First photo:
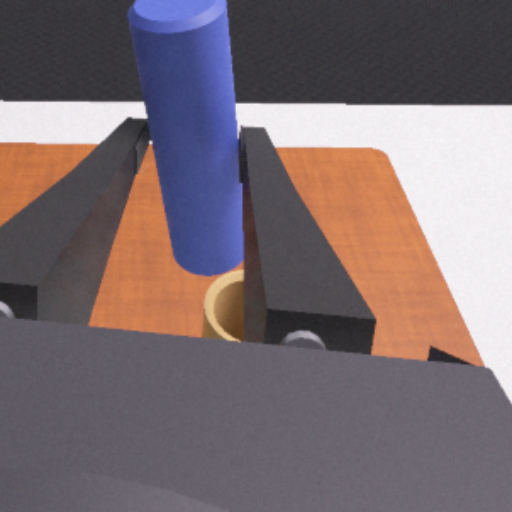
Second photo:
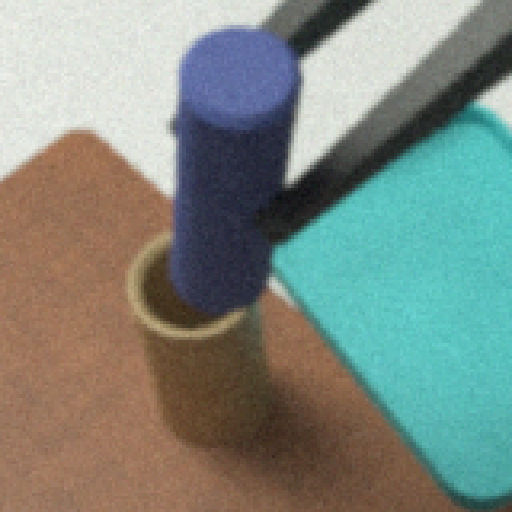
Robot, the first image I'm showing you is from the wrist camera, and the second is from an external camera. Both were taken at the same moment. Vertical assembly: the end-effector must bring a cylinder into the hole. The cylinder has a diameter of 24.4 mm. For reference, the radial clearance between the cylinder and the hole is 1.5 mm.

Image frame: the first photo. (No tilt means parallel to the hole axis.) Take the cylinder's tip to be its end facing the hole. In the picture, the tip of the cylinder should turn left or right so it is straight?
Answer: left

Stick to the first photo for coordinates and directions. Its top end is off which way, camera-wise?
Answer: Toward the camera.

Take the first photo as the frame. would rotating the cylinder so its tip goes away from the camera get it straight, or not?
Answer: no

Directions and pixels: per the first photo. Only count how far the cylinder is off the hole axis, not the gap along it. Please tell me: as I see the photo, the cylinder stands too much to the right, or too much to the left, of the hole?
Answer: Too much to the left
